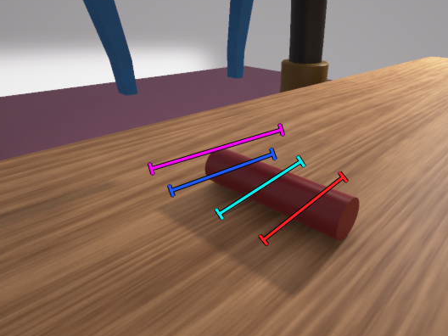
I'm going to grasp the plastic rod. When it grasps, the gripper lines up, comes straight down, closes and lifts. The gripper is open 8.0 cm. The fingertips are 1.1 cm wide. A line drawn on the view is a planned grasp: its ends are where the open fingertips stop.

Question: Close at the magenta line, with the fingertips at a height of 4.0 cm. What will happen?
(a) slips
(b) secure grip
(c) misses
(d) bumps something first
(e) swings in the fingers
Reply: c
